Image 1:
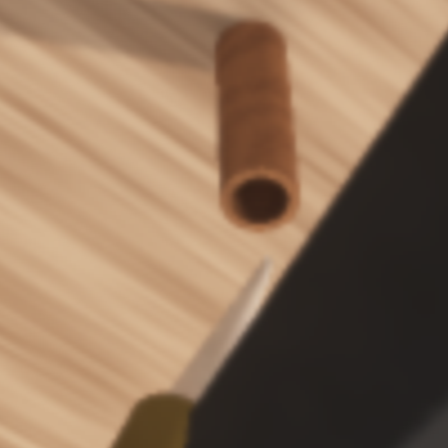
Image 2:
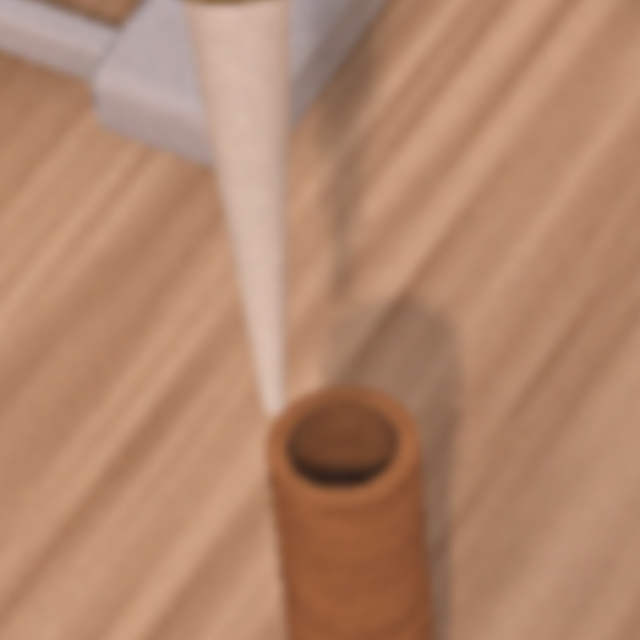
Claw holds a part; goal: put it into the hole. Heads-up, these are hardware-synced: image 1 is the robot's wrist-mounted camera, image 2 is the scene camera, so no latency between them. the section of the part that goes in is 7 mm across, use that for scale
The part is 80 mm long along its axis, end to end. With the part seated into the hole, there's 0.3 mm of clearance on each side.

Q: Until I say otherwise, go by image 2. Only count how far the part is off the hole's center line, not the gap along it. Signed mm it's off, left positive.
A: 4.2 mm

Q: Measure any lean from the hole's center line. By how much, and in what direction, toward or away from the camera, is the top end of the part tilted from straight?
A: 20° away from the camera

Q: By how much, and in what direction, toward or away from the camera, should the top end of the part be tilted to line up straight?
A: 20° toward the camera

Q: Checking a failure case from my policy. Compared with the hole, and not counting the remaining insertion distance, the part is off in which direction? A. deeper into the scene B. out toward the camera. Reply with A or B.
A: B
